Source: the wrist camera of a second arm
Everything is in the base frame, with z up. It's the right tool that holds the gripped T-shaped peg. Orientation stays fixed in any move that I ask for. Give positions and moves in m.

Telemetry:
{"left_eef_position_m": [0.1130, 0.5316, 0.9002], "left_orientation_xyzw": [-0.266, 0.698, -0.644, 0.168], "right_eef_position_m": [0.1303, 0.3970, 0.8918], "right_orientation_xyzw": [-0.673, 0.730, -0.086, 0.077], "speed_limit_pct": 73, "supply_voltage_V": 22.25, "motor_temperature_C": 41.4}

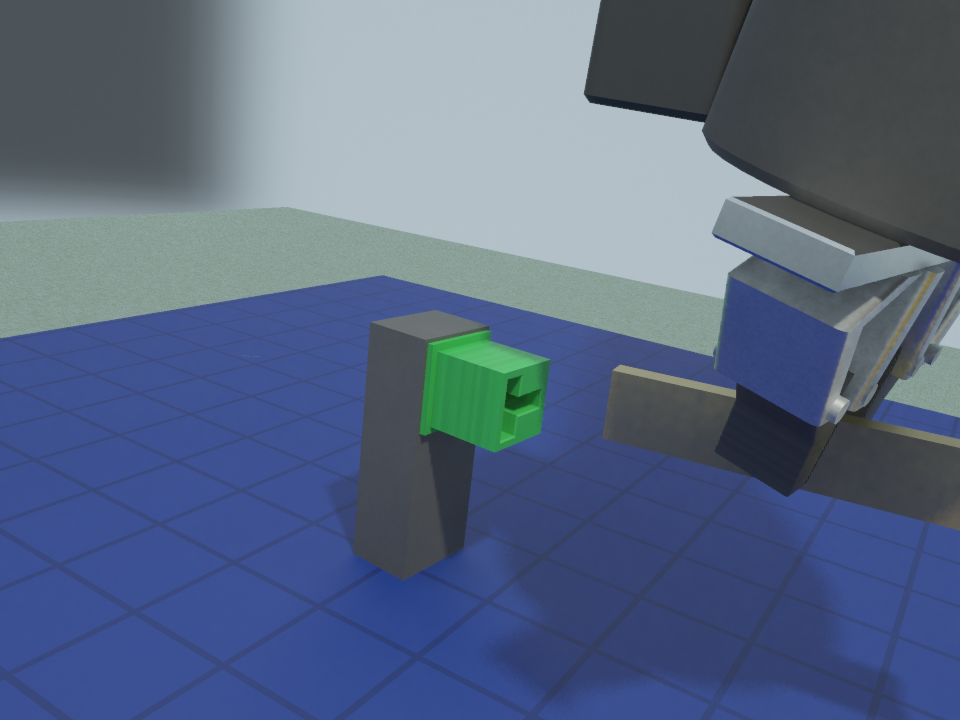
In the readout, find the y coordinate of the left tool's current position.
0.5316
